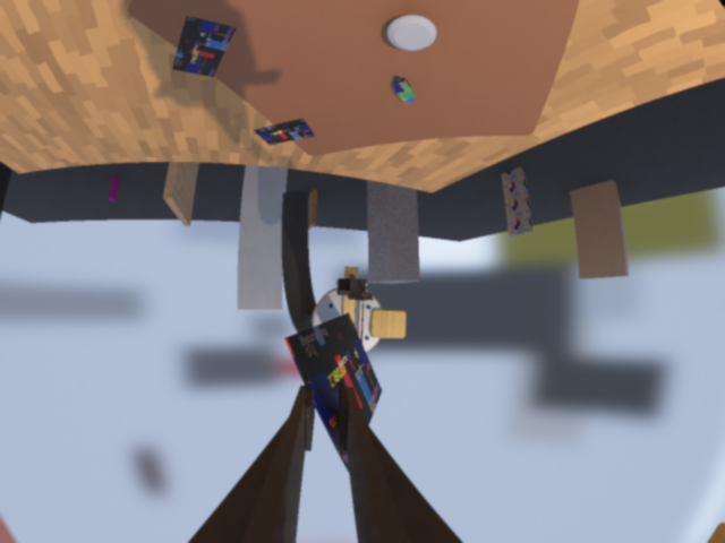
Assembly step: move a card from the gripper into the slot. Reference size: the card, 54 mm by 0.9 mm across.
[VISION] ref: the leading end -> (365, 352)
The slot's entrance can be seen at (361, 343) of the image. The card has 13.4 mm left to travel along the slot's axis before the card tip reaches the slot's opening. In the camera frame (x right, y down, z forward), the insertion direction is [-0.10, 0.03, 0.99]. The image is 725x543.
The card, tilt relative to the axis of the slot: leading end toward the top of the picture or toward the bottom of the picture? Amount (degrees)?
up, 1 deg

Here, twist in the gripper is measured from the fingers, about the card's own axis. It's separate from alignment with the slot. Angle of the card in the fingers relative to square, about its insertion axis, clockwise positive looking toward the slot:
-26°

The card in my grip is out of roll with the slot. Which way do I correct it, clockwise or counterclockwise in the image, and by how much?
Clockwise, by 26°.

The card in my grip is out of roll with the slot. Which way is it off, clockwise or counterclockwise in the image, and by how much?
Counterclockwise, by 26°.

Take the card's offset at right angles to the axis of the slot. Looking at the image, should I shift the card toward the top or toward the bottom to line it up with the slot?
Shift it toward the top of the image.

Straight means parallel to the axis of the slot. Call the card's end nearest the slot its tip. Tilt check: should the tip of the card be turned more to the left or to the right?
left

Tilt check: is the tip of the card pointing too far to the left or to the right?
right

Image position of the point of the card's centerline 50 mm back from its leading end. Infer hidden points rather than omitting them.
(344, 378)

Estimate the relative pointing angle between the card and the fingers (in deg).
18 deg

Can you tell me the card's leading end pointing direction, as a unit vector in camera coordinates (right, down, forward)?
[0.21, 0.01, 0.98]

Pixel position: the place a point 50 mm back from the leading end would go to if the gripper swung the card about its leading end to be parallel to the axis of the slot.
(379, 377)

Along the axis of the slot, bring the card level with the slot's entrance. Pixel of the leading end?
(362, 347)
